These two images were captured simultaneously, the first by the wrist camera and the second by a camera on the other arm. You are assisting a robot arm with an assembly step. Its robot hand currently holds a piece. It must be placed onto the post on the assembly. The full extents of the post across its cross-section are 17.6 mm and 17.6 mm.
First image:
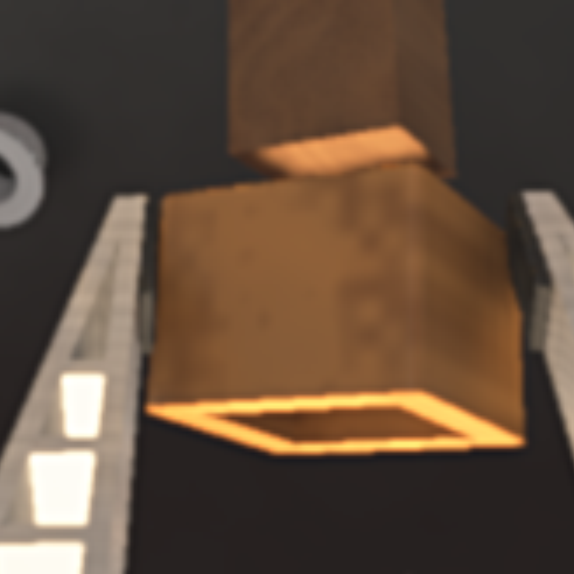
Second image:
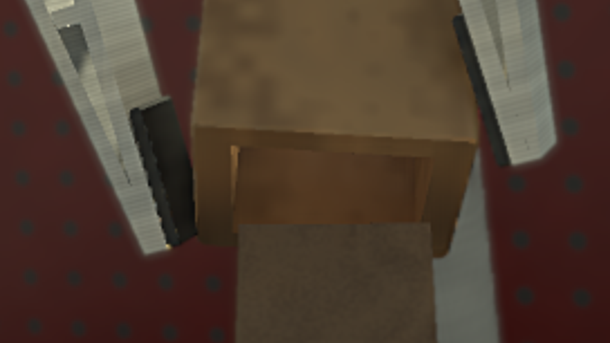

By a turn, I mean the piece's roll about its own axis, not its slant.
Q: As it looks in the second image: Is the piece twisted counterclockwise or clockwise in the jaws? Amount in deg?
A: Clockwise, 29 degrees
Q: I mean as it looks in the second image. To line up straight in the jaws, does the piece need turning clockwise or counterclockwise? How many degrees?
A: Counterclockwise, 29 degrees
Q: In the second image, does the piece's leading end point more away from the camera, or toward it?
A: Toward
